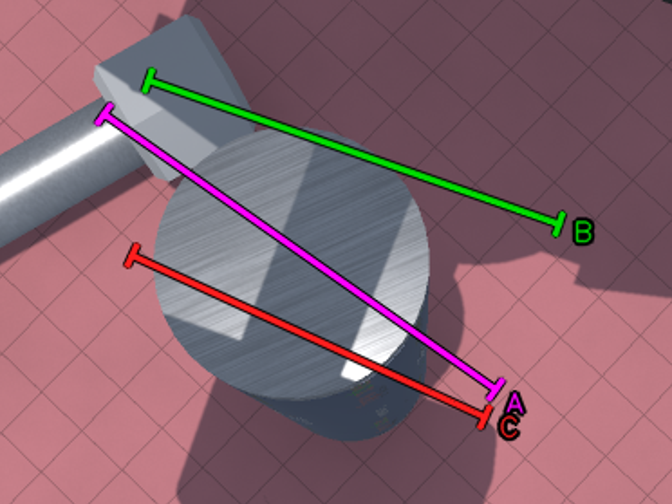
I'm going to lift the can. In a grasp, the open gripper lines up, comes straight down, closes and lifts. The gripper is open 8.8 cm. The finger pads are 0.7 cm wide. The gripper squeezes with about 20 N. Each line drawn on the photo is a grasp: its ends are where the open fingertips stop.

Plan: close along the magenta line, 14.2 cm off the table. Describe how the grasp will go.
The fingers miss it, and close on air.
